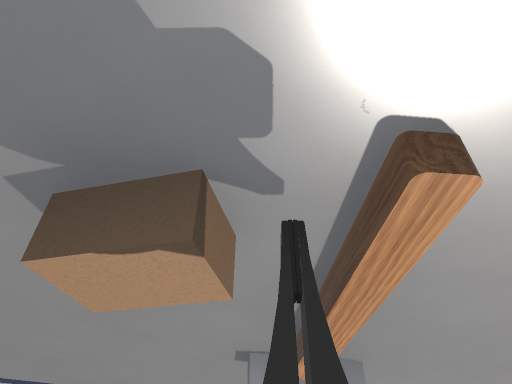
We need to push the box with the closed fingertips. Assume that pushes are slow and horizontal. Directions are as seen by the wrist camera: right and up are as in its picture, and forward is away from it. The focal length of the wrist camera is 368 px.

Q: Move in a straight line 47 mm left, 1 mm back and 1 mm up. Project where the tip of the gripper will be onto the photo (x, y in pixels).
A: (159, 221)

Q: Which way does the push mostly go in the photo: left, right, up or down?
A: left

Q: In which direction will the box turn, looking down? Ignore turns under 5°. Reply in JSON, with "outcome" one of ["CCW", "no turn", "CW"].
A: {"outcome": "CCW"}

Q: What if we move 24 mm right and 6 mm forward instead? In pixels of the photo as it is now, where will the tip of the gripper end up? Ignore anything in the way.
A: (355, 224)
